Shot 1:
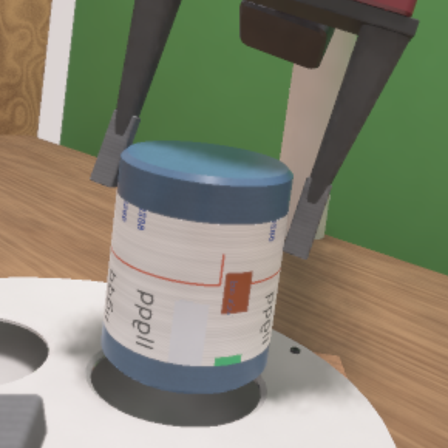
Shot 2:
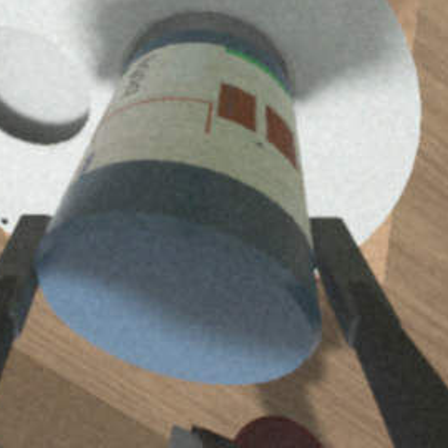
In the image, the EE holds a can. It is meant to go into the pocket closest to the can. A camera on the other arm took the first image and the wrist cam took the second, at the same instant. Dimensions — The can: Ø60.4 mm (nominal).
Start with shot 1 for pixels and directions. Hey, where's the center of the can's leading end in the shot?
(184, 350)
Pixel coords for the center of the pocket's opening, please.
(176, 376)
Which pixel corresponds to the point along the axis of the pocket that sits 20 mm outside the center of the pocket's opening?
(183, 323)
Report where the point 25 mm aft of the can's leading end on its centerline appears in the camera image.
(192, 285)
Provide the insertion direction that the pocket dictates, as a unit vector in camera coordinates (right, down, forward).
[-0.13, 0.99, 0.08]
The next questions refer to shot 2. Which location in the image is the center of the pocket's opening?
(203, 88)
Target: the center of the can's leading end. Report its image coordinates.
(203, 101)
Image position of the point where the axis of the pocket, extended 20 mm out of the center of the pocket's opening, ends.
(196, 120)
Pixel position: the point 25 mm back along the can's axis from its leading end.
(195, 151)
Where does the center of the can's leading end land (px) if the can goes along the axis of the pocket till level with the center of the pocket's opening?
(206, 86)
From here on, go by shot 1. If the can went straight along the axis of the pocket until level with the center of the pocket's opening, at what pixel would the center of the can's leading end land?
(180, 376)
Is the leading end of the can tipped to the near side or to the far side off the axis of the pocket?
far side
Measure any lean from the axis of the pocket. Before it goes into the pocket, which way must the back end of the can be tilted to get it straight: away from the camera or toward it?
The back end must be tilted 3° away from the camera.
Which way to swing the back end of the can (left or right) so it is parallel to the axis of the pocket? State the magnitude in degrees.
0°
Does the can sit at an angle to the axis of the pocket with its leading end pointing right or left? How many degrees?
0°
